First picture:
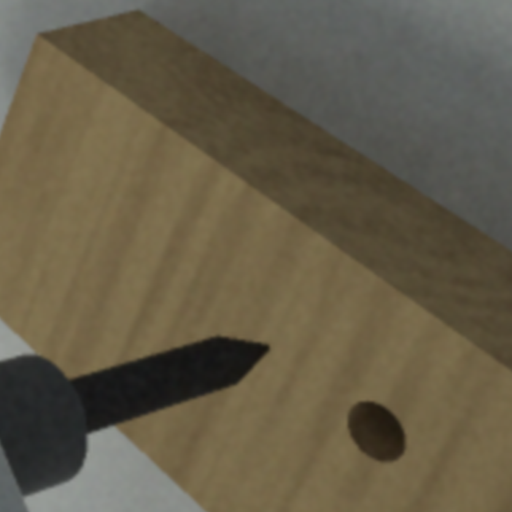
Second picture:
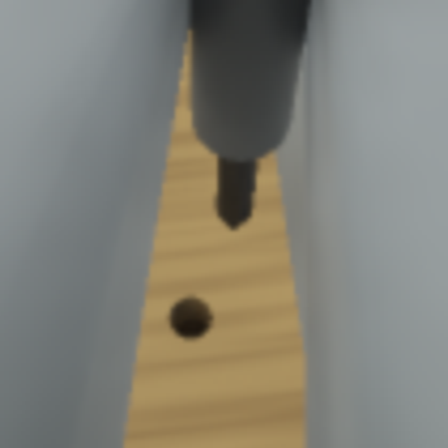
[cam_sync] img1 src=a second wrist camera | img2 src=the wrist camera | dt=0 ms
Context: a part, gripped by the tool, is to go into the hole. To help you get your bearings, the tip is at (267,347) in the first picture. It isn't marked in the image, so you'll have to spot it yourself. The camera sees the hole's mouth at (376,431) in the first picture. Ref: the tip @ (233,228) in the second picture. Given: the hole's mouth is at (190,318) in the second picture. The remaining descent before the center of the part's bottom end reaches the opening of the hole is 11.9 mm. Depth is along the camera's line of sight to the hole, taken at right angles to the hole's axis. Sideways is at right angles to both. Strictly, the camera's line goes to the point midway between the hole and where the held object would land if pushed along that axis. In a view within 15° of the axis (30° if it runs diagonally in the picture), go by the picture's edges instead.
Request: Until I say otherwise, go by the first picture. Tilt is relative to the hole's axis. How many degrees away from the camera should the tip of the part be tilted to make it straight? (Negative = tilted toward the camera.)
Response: 2°
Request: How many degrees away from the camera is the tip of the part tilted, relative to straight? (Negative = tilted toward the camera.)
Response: -2°
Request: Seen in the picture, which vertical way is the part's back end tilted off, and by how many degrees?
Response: Up, 8°
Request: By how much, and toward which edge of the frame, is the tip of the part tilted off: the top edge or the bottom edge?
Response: 8° toward the bottom edge
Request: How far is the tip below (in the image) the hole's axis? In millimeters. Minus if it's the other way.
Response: -12
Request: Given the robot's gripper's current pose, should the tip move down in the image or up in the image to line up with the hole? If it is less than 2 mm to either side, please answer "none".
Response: down
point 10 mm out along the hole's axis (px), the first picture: (334,464)
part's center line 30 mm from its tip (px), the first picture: (78,406)
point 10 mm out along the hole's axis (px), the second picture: (189,308)
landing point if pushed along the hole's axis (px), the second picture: (231,246)
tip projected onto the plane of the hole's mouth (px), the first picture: (318,315)
